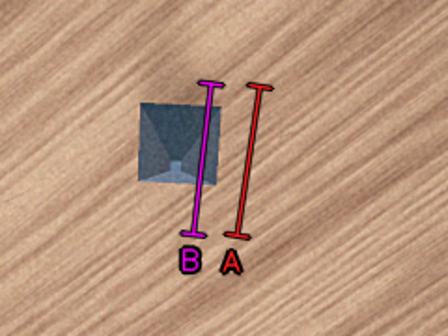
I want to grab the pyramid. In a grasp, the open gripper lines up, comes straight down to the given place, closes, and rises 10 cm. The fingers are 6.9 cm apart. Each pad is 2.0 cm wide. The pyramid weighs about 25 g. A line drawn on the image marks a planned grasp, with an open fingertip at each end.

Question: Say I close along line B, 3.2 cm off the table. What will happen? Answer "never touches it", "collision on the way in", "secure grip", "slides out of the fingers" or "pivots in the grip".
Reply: secure grip
